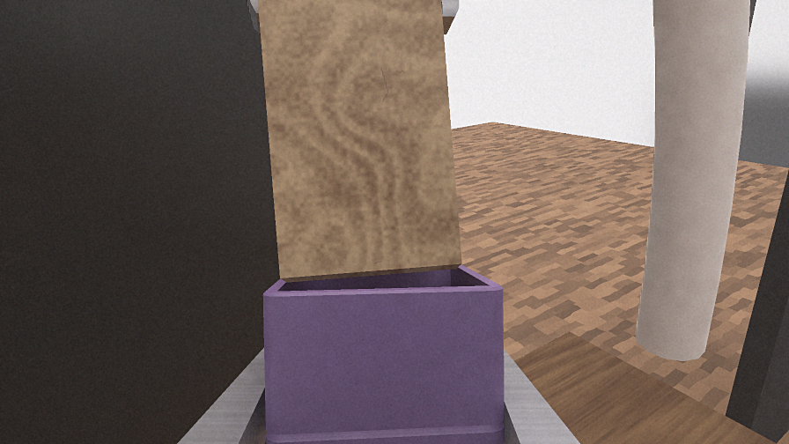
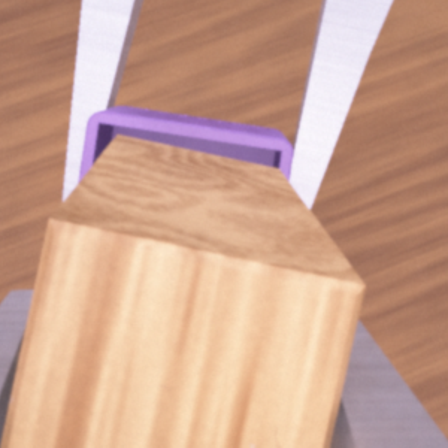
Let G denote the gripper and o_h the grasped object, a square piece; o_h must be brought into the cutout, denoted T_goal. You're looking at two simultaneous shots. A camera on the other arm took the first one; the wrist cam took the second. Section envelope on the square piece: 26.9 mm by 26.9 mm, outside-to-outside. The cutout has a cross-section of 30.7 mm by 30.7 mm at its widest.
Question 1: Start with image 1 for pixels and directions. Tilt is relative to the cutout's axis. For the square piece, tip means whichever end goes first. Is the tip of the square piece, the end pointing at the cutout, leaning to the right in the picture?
Yes
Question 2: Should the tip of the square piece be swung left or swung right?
It should be swung left.
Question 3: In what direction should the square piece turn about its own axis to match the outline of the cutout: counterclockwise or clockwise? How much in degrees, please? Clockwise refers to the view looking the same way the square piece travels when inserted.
4° counterclockwise
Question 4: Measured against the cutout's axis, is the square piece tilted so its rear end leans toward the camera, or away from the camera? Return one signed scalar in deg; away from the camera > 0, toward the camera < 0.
1
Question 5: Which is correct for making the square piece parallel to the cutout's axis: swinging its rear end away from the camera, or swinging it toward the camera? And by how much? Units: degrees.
1° toward
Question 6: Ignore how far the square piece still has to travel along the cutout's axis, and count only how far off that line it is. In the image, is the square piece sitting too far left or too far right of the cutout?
Left
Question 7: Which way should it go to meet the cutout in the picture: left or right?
Right
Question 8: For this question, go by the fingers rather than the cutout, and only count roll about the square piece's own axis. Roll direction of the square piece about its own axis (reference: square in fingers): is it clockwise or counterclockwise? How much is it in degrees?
12° clockwise
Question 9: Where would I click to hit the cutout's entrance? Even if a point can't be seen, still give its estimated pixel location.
(380, 274)
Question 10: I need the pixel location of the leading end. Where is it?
(374, 267)
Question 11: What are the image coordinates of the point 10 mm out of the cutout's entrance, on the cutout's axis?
(379, 217)
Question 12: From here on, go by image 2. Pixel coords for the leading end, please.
(181, 231)
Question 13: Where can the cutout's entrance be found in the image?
(176, 228)
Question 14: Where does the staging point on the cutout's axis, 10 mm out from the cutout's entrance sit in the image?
(171, 240)
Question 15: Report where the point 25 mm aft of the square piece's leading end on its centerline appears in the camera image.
(179, 274)
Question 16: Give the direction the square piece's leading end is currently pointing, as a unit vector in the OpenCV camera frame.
[-0.02, -0.03, 1.00]
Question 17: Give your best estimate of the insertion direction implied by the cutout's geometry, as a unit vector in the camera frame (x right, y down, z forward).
[0.04, 0.00, 1.00]
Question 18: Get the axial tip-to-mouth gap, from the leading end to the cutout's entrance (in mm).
1.2
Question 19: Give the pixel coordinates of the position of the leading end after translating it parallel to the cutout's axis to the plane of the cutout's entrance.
(182, 229)
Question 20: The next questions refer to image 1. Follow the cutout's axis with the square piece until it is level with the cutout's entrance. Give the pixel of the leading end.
(374, 274)
